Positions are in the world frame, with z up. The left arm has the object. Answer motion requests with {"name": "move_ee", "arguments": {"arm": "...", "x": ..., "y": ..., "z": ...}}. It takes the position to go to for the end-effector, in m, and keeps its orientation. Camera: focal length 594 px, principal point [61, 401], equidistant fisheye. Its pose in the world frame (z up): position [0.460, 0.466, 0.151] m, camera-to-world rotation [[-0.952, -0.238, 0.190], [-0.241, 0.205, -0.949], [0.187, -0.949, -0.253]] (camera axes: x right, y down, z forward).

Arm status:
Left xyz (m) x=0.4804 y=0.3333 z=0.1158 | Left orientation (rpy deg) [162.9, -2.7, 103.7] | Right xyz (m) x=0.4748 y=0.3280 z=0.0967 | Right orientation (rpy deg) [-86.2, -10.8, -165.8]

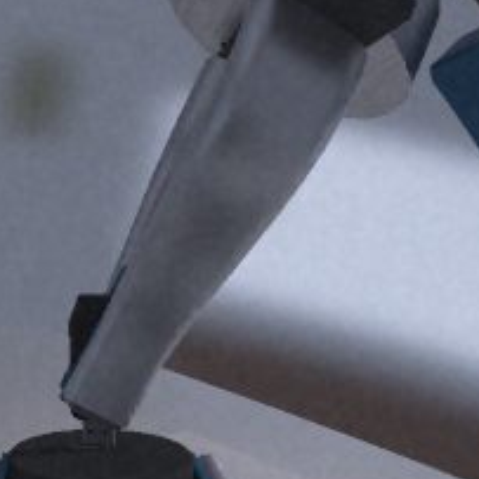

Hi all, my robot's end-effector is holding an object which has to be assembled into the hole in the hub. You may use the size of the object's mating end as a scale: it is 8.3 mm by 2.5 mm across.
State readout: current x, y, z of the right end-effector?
x=0.4748 y=0.3280 z=0.0967
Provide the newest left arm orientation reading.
[162.9, -2.7, 103.7]
